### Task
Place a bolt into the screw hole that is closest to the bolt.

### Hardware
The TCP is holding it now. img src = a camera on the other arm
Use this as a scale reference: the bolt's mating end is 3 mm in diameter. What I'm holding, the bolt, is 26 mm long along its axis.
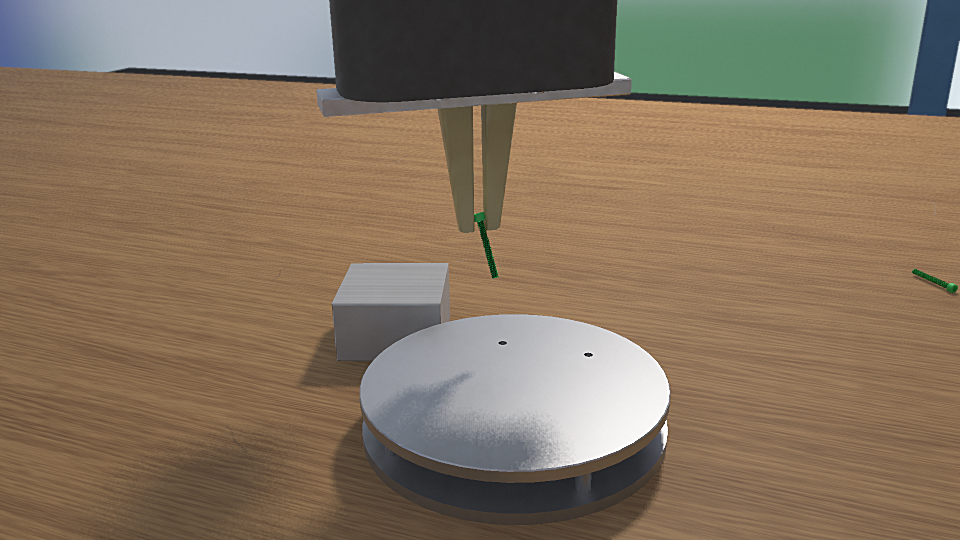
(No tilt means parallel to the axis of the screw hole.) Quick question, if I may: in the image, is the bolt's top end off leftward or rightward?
It is off 14° leftward.
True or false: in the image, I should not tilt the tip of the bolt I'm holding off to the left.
False
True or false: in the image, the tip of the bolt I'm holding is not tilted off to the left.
True
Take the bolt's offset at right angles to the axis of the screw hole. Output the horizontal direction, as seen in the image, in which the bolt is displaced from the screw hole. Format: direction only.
left
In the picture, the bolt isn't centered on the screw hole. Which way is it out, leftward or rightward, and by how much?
Leftward, 2.5 mm
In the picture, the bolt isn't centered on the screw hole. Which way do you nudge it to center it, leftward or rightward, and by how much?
Rightward, 2.5 mm
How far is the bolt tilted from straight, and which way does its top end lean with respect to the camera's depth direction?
13 degrees, top end away from the camera
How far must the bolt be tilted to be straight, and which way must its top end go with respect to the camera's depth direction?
13 degrees, top end toward the camera
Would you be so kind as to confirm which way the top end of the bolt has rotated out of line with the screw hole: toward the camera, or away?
Away
